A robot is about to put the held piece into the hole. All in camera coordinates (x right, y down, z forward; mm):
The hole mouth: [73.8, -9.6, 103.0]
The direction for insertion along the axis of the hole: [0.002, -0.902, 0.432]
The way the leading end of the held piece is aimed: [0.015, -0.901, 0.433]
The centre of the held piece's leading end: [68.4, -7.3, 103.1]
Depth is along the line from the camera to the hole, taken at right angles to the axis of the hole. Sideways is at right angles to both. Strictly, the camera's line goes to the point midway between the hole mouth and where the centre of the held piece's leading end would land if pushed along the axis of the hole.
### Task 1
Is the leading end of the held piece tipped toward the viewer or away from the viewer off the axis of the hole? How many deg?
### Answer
Away, 0.6°
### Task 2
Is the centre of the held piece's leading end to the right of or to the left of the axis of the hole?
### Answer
Left
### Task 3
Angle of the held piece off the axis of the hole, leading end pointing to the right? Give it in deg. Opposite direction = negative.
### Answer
0.5
